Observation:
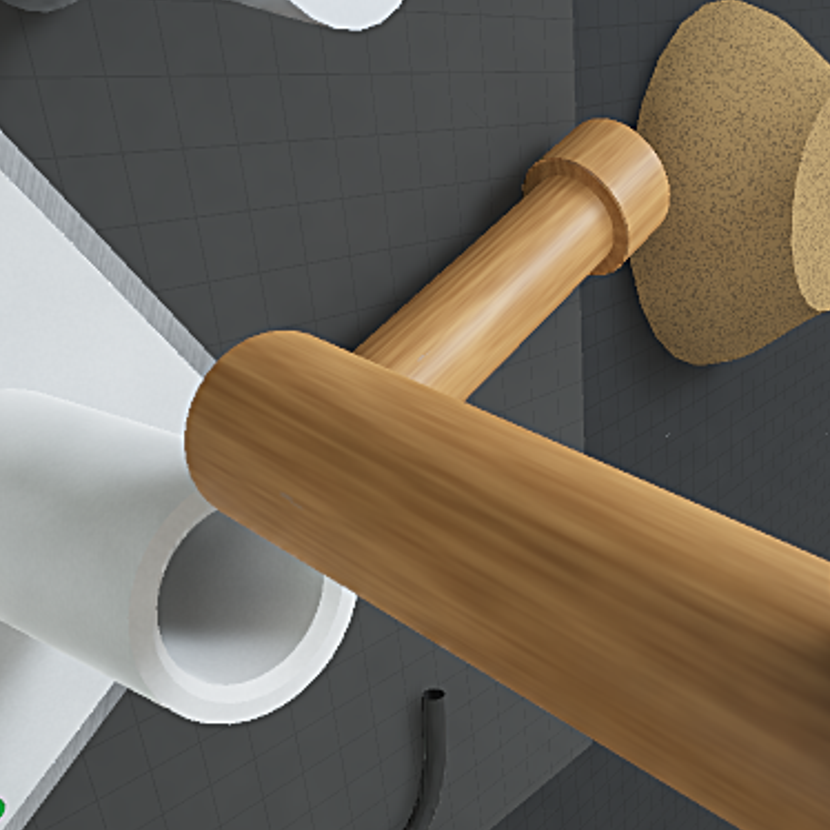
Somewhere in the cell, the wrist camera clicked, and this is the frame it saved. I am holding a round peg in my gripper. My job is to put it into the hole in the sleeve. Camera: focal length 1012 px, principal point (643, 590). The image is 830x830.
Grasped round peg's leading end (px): (276, 428)
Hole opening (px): (256, 596)
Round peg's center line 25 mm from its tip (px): (414, 500)
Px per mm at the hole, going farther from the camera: 5.7
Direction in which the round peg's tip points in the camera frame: [-0.79, -0.40, 0.48]
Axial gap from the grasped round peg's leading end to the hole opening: 11.3 mm
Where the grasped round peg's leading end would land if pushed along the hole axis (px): (219, 412)
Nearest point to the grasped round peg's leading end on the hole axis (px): (309, 618)

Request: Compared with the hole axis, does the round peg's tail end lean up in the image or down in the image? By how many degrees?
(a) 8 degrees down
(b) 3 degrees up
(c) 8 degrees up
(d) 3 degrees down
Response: a

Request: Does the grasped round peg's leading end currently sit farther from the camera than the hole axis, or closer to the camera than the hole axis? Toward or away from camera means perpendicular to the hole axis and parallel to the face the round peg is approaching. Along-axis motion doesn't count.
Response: Closer

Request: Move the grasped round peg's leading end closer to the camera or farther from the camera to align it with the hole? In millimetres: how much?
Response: 15.7 mm farther
